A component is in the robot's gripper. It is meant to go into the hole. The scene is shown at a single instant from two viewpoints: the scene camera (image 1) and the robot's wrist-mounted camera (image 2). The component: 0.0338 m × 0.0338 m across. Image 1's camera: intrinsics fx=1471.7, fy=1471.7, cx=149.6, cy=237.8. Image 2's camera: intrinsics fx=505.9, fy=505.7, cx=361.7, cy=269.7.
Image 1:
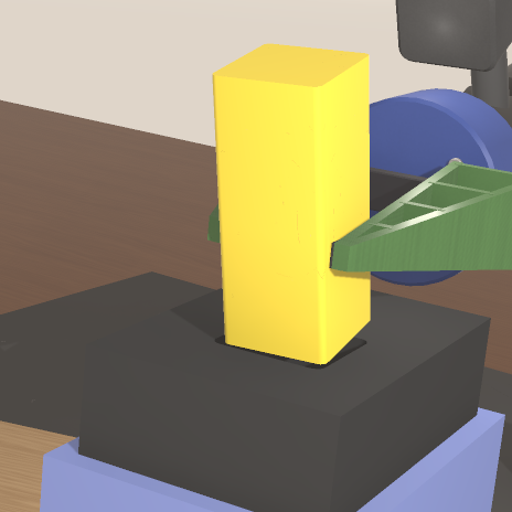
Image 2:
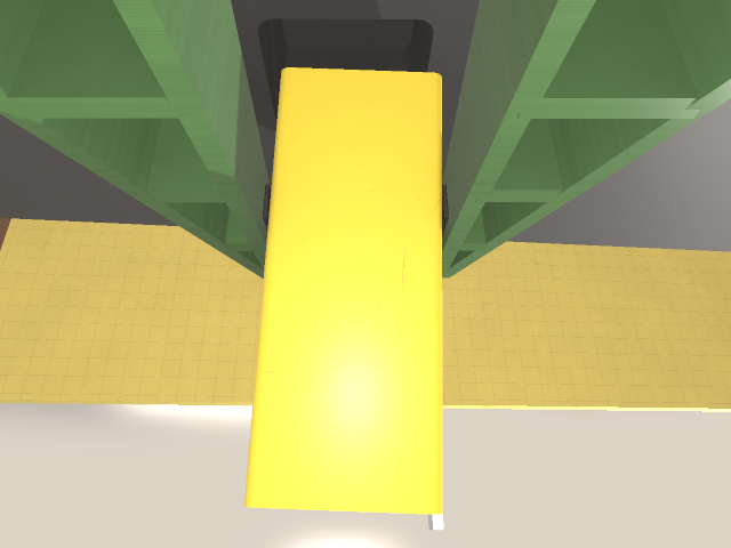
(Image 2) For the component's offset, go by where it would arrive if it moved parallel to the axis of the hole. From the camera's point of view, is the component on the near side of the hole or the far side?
The far side.

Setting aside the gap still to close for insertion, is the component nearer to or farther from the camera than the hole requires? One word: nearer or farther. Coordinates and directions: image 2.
farther

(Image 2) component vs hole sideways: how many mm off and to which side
3.4 mm, right

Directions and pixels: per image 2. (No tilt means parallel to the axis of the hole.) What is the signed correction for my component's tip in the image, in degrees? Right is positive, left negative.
-2.4°

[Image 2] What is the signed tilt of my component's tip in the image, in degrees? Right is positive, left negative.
2.4°

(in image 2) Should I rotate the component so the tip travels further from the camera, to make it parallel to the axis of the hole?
yes
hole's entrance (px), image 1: (291, 341)
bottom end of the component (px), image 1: (298, 330)
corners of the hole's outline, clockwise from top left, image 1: (210, 341), (266, 314), (370, 341), (319, 370)
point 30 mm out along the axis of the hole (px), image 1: (301, 247)
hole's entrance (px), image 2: (346, 87)
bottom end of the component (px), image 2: (361, 114)
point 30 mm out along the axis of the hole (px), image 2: (346, 193)
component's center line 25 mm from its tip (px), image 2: (357, 212)
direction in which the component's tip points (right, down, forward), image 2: [0.04, -0.97, 0.24]
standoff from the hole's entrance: 5.1 mm
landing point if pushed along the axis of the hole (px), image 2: (361, 97)
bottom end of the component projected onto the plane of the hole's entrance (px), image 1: (296, 346)

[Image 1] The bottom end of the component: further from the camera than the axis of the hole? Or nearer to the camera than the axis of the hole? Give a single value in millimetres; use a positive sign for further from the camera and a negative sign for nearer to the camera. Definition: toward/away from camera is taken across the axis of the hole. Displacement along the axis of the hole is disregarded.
-4.4

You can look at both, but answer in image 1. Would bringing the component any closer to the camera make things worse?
Yes
